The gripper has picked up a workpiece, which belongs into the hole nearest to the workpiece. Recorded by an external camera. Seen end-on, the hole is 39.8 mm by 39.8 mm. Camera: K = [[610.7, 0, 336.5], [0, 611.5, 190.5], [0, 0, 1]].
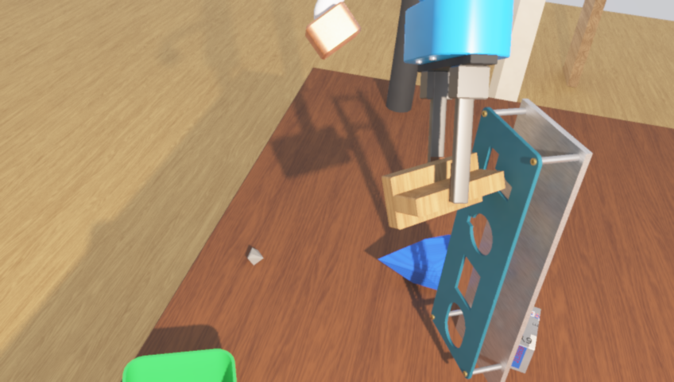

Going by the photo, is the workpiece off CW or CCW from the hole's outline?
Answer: It's off 27° CCW.
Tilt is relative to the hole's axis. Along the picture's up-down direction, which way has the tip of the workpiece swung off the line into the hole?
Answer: Upward
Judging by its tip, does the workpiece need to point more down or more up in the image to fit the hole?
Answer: down
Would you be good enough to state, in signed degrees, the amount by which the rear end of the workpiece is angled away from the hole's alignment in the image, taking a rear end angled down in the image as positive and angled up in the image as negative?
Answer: +9°
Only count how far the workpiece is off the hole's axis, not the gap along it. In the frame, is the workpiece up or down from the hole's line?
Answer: It's up from the line in the frame.
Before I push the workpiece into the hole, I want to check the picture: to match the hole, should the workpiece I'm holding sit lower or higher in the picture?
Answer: lower
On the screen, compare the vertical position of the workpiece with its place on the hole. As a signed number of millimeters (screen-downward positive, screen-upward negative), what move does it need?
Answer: +3.0 mm
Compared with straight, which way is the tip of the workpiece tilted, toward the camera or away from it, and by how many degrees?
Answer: Away from the camera, 12°
